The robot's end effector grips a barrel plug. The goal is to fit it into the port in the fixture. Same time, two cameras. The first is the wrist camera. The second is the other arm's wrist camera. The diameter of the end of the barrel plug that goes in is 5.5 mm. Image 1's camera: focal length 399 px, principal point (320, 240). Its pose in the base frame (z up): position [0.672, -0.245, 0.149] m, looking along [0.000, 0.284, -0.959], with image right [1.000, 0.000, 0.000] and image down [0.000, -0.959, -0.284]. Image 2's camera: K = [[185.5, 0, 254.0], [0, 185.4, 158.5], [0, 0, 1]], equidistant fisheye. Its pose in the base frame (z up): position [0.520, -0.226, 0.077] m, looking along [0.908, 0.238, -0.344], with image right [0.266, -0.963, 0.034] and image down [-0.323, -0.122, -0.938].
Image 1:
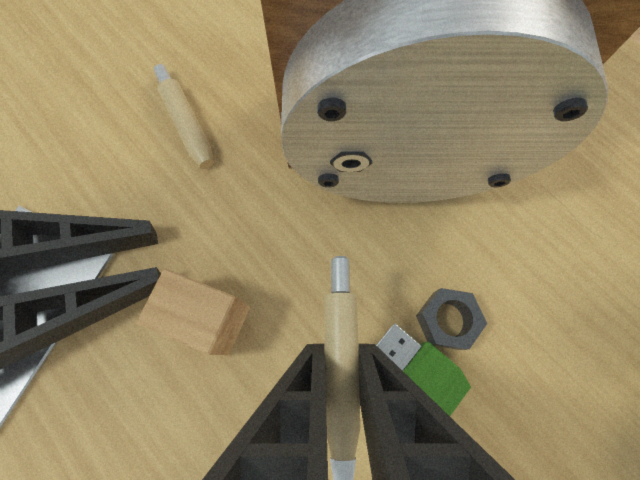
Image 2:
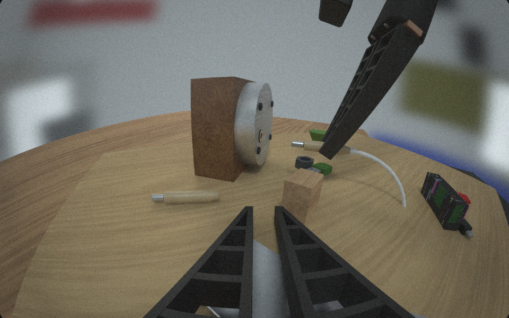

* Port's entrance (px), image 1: (351, 163)
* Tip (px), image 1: (340, 257)
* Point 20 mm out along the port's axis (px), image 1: (352, 226)
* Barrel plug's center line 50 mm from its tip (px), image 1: (342, 449)
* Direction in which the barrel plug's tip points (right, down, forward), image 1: [0.00, -0.96, 0.28]
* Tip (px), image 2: (291, 143)
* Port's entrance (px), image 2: (261, 135)
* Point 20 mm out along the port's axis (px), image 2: (282, 138)
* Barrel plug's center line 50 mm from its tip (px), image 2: (347, 150)
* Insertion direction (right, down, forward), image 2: [-0.96, -0.12, 0.24]
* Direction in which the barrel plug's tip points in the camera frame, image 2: [-0.96, -0.12, 0.24]
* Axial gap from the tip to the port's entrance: 28.4 mm
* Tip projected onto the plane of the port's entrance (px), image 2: (260, 140)
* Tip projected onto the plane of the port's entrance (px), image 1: (338, 168)
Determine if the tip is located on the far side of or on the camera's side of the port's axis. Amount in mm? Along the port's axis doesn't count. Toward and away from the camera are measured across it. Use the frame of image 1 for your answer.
Far side, 2.9 mm
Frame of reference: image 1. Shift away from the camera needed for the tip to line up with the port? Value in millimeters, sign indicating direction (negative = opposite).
-2.9
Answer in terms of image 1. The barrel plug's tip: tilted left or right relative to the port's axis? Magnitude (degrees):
0°
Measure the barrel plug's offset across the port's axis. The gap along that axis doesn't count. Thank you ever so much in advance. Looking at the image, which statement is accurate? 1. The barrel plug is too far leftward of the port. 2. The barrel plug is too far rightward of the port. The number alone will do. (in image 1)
1
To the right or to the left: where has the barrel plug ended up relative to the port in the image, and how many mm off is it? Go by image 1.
To the left, 3.8 mm
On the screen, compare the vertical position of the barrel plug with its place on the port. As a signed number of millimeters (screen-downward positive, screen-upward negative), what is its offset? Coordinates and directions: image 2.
+3.9 mm
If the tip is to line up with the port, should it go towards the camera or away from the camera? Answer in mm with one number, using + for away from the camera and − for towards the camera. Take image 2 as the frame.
2.8
